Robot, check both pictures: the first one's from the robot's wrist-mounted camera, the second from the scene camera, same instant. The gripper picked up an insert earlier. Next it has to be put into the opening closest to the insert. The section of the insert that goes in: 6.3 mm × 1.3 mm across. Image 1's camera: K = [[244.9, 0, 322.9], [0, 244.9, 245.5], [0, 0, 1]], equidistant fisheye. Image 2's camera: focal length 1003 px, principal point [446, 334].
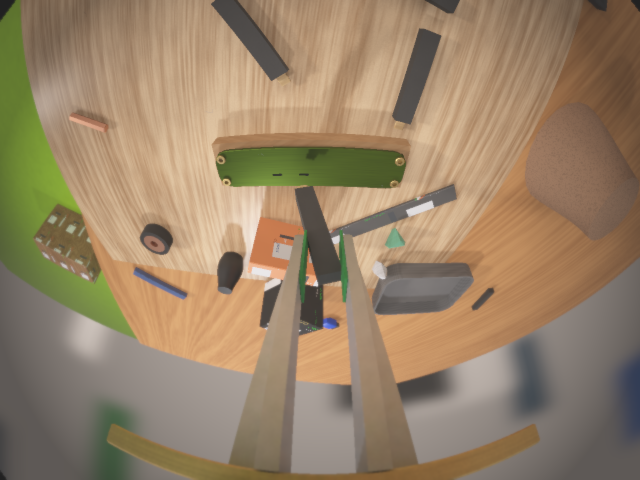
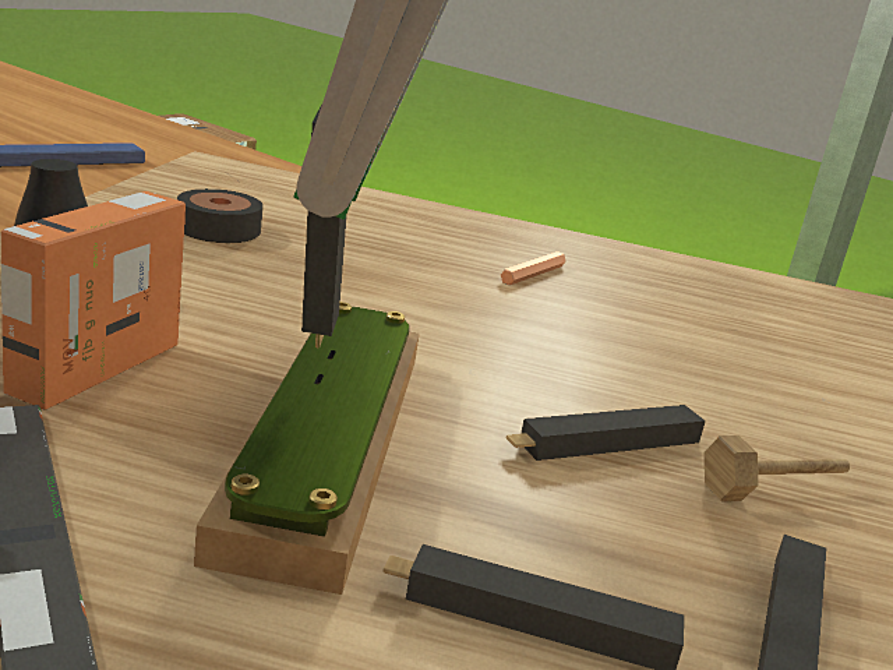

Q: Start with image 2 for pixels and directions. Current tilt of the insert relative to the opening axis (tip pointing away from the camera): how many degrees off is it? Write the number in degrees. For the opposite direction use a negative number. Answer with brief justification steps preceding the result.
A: If it were straight, the insert would be seen about 66° from end-on
It's seen about 52° from end-on
Its rear end leans 66 - 52 = 14° nearer to the camera, so its tip points further from the camera
So: 14
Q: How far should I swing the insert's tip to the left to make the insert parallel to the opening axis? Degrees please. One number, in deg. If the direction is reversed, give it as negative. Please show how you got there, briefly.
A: Tip at [319, 341]
30 mm back along its center line: [325, 249]
If it were straight, that would be at [331, 238]
The difference has a component of 4.6 px to the left
At about 3.86 px/mm, that's 4.6 / 3.86 = 1.2 mm
Its rear end leans asin(1.2 / 30) = 2° that way, so its tip points to the right
So: 2
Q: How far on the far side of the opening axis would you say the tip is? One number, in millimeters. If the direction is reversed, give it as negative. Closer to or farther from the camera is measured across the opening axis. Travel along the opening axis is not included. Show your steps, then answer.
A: Image 2: tip at [319, 341], opening at [319, 379]
Image 1: tip at [302, 186], opening at [303, 174]
Let g be the gap along the axis, d the offset away from image 2's camera, and s the offset to the right in image 2
s ≈ -1.1 mm
In image 2 it looks 10.3 mm out along the axis: 0.9 g + 0.44 d = 10.3
In image 1 it looks -0.3 mm across the axis (right is positive): -0.96 d - 0.28 s = -0.3
Solving: g = 11.1 mm, d = 0.6 mm
So: 0.6
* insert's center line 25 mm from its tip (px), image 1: [310, 212]
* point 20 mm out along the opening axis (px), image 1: [301, 193]
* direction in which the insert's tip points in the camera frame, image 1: [-0.24, -0.75, 0.62]
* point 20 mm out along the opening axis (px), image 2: [326, 313]
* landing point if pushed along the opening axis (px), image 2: [315, 377]
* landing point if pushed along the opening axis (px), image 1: [303, 176]
